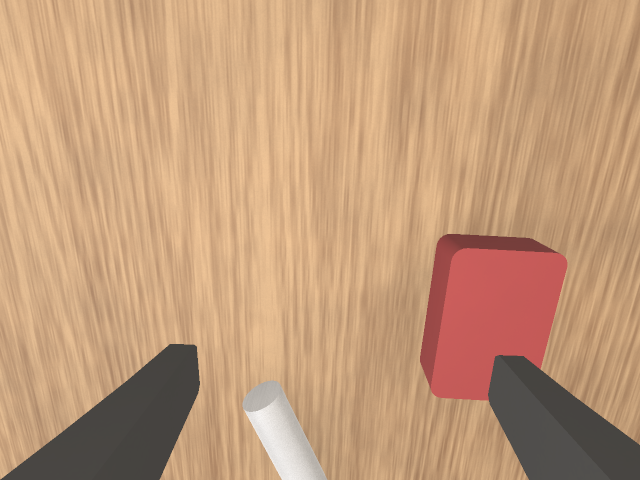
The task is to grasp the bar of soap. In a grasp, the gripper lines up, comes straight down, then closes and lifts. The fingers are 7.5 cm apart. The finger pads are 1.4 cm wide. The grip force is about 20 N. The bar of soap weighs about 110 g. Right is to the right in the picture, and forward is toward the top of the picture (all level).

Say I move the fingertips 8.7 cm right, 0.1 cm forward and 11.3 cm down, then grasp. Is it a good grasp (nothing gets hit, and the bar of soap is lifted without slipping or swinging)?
Yes.

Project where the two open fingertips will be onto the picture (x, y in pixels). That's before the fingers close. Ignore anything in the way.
(426, 239) and (565, 243)

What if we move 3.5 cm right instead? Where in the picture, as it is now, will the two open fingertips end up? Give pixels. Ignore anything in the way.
(332, 368) and (629, 378)

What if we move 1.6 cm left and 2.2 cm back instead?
(149, 431) and (422, 442)

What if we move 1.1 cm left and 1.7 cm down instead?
(182, 331) and (431, 339)

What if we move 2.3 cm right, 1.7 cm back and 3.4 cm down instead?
(299, 348) and (510, 356)

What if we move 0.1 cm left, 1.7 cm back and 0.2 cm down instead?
(202, 415) and (476, 426)

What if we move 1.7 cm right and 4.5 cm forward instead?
(255, 191) and (599, 200)

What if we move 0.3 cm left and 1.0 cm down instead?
(198, 344) and (464, 353)

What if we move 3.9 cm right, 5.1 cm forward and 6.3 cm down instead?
(345, 150) and (544, 155)
